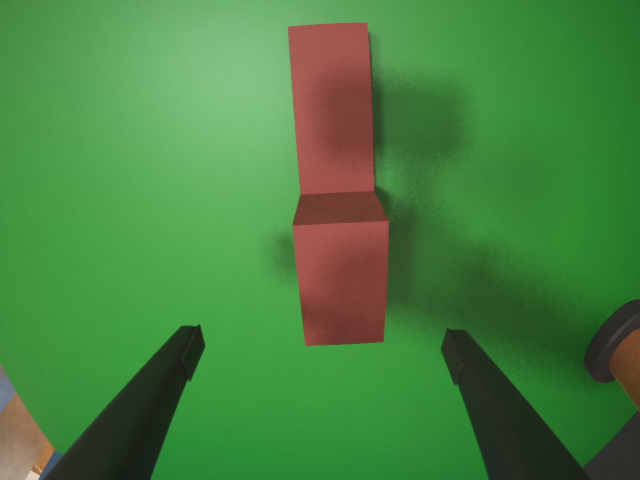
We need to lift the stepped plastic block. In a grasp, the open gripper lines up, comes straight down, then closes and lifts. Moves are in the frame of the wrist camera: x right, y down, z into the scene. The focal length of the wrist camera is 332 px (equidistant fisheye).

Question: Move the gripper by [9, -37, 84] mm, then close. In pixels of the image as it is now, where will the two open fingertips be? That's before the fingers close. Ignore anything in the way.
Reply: [270, 225] and [404, 227]

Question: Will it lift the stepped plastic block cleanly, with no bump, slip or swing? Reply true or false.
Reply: true

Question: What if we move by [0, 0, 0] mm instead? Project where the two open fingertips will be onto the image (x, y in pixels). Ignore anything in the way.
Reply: [201, 335] and [442, 339]
